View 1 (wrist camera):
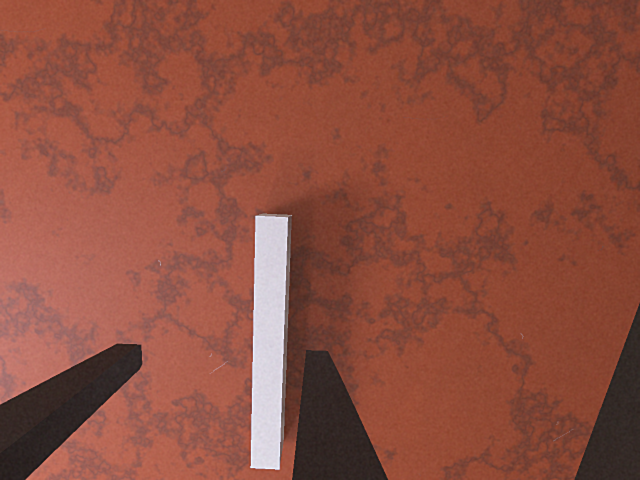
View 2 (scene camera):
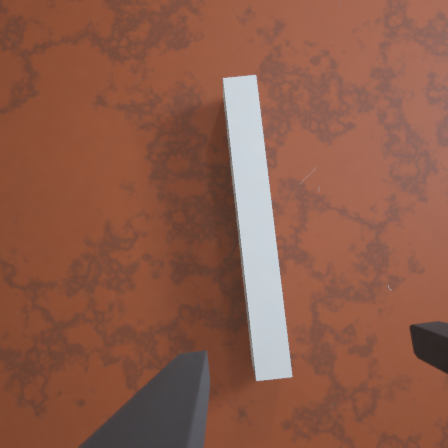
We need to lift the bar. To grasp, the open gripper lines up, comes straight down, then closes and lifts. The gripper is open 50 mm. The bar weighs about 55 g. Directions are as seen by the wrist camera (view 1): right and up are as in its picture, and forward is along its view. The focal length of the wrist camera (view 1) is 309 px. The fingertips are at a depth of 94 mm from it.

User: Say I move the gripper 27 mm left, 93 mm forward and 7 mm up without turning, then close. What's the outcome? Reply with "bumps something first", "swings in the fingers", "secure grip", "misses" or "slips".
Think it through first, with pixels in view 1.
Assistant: Open fingertips: (186, 285) and (268, 288)
Their height above the table: 11 mm
Way in: a finger hits the bar at (265, 288).
Answer: bumps something first

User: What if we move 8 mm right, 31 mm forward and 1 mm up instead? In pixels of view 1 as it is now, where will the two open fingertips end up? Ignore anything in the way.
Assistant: (204, 323) and (328, 328)

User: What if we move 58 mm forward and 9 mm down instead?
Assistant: (209, 329) and (311, 332)

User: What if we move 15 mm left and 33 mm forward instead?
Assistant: (150, 324) and (271, 329)

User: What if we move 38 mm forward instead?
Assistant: (193, 321) and (310, 325)

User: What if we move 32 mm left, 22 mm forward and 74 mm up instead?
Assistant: (91, 136) and (223, 140)

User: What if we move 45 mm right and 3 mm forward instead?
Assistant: (289, 349) and (448, 354)

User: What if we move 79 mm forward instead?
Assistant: (223, 302) and (312, 305)

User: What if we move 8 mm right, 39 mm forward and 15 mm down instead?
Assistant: (211, 355) and (327, 359)
